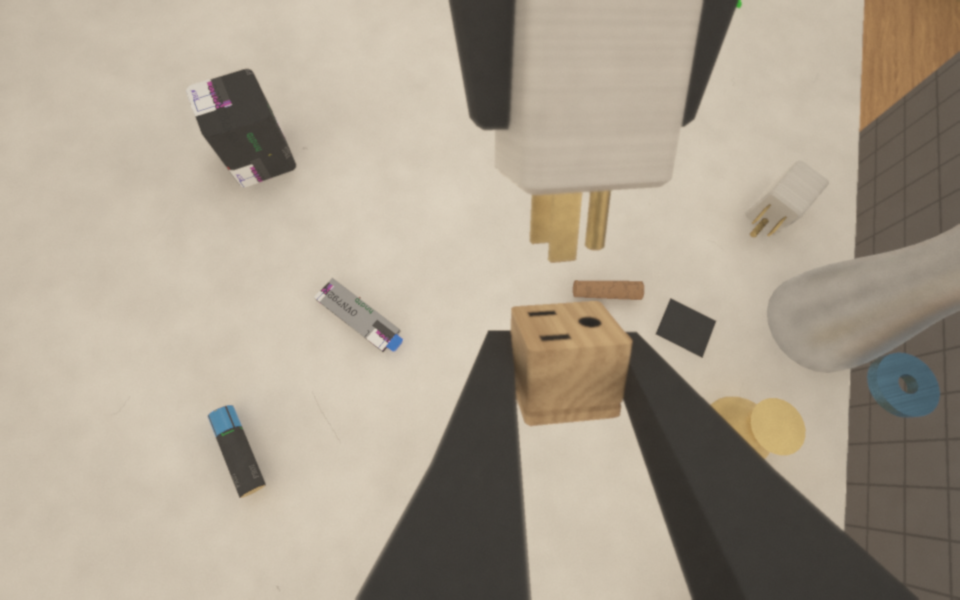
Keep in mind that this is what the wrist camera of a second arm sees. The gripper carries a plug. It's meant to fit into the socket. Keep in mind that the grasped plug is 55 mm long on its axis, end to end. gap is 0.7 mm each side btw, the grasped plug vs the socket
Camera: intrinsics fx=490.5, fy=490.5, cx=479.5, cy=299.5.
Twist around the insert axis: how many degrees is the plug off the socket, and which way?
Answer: 6°, counterclockwise
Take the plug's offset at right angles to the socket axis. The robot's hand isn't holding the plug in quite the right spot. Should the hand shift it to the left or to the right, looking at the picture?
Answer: It should shift it to the right.
